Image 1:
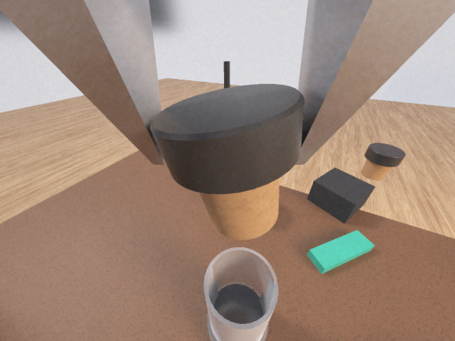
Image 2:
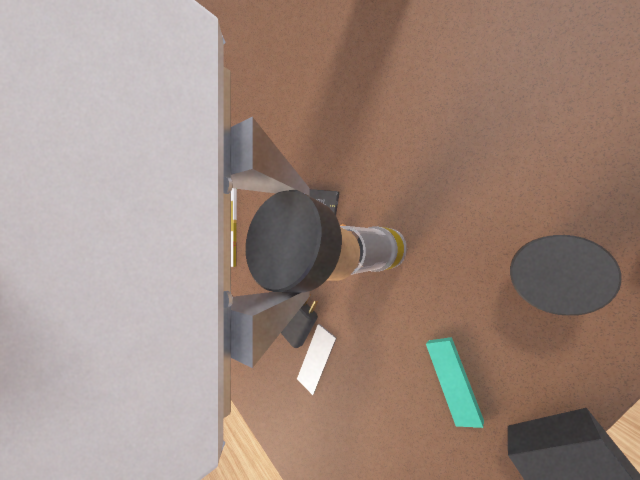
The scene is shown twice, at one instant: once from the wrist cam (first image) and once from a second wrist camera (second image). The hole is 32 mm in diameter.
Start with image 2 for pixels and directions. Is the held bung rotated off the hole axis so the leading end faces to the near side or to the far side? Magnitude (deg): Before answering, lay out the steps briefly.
Leading end at (336, 254)
30 mm back along its center line: (302, 245)
If it were straight, that would be at (301, 256)
The difference has a component of 1.2 px to the near side
At about 1.6 px/mm, that's 1.2 / 1.6 = 0.7 mm
Its rear end leans asin(0.7 / 30) = 1° that way, so its leading end points to the far side
So: far side, 1°
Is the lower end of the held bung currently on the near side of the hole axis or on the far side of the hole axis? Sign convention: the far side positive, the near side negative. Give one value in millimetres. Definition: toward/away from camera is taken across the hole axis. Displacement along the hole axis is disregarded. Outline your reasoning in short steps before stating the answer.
Image 2: leading end at (336, 254), hole at (343, 250)
Image 1: leading end at (243, 210), hole at (240, 281)
Let g be the gap along the axis, d the offset away from image 2's camera, and s the offset downward in image 2
s ≈ 2.1 mm
In image 2 it looks 3.8 mm out along the axis: 0.53 g + 0.85 d - 0.01 s = 3.8
In image 1 it looks 27.0 mm out along the axis: 0.38 g - 0.9 d + 0.21 s = 27.0
Solving: g = 32.5 mm, d = -15.8 mm
So: -15.8
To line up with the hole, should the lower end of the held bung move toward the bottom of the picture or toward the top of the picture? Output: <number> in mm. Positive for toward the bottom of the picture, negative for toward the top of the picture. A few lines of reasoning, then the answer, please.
Leading end at (336, 254), hole at (343, 250)
Gap along the axis ≈ 32.8 mm
Pushed straight in, it lands at (363, 252)
Its miss has a component of 3.0 px toward the bottom of the picture
Scale that way ≈ 1.45 px/mm
Offset = 3.0 / 1.45 = 2.1 mm
So: -2.1
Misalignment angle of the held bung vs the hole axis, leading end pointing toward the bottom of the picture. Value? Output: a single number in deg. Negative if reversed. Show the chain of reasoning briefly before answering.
Leading end at (336, 254)
30 mm back along its center line: (302, 245)
If it were straight, that would be at (301, 256)
The difference has a component of 11.1 px toward the top of the picture
At about 2.12 px/mm, that's 11.1 / 2.12 = 5.2 mm
Its rear end leans asin(5.2 / 30) = 10° that way, so its leading end points toward the bottom of the picture
So: +10
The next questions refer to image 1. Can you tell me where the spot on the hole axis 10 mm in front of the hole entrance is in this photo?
(241, 271)
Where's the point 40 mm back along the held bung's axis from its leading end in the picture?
(227, 124)
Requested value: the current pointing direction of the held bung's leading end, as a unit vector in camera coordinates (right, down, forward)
[0.18, 0.80, 0.58]
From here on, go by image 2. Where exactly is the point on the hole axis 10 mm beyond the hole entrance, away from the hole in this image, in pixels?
(335, 251)
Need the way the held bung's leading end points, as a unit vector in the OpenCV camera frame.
[0.58, 0.18, 0.80]
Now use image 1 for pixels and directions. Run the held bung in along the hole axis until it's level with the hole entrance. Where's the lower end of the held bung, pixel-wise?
(240, 250)
